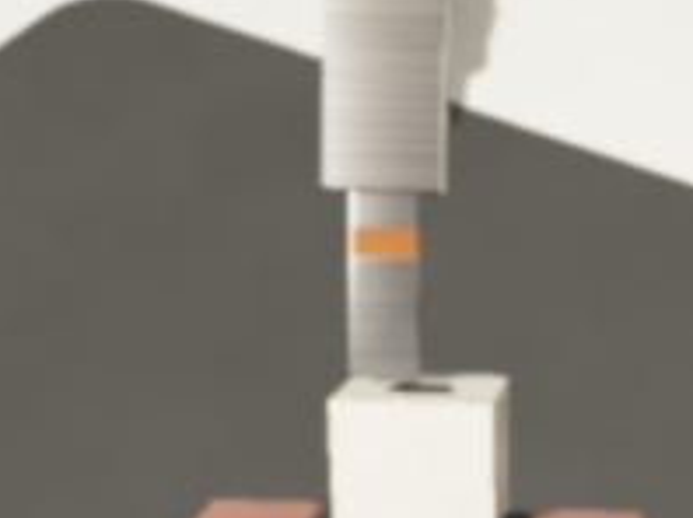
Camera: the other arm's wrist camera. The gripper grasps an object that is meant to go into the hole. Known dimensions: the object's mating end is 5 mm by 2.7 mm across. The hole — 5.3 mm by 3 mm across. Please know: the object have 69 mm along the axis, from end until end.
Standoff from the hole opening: 0 mm
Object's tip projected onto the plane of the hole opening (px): (385, 384)
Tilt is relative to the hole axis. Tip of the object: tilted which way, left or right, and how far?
2° to the left
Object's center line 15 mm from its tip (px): (385, 176)
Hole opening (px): (421, 388)
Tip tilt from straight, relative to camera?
12° toward the camera.
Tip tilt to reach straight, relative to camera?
12° away from the camera.
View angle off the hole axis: 77 degrees
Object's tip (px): (385, 378)
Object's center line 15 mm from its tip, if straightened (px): (378, 176)
